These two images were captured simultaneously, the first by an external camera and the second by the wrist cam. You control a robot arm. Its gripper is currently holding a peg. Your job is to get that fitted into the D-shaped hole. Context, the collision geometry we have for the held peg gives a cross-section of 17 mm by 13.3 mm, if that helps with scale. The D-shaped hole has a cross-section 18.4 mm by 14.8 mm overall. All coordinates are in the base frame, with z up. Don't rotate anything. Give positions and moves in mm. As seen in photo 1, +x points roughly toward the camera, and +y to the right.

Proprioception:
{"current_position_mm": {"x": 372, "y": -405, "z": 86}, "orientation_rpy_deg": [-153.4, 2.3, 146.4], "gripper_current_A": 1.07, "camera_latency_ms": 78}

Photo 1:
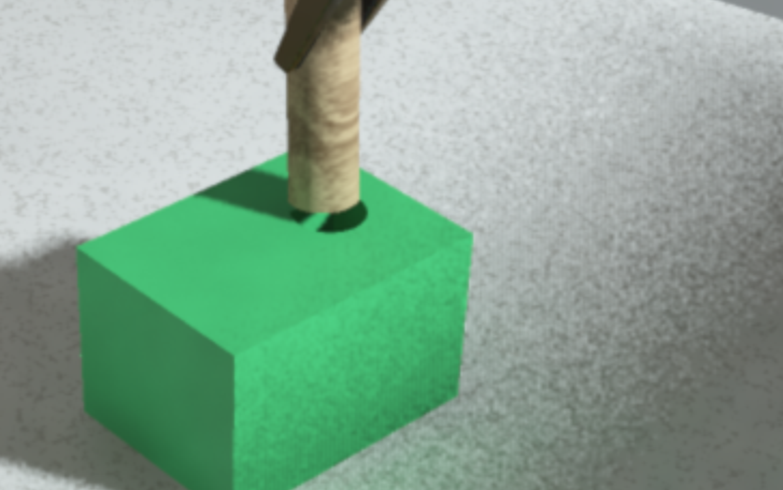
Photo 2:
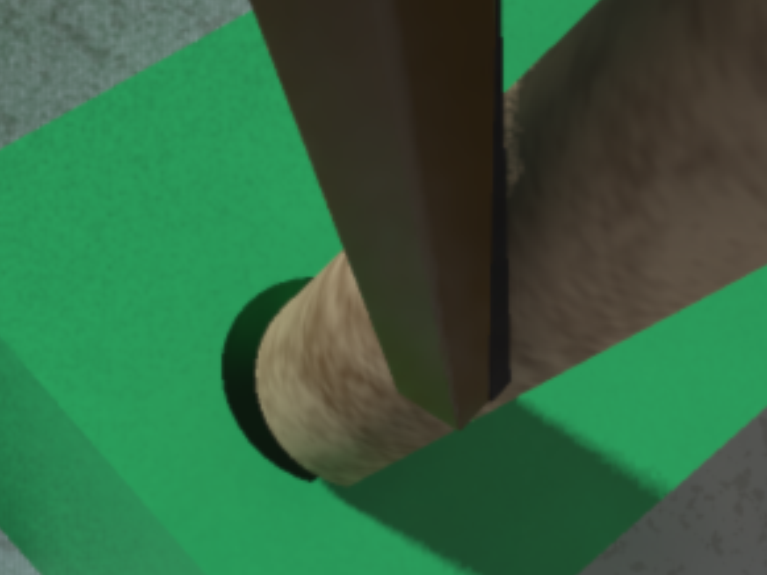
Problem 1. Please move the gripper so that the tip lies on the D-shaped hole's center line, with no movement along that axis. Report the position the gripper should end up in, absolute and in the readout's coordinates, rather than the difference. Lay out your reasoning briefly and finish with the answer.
Now at {"x": 372, "y": -405, "z": 86}
Move by {"x": 1, "y": 1, "z": 0}
x: 372 + 1 = 373
y: -405 + 1 = -404
z: 86 + 0 = 86
=> {"x": 373, "y": -404, "z": 86}

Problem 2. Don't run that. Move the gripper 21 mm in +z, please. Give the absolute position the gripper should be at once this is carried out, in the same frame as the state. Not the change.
{"x": 372, "y": -405, "z": 107}

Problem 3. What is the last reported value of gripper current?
1.07 A
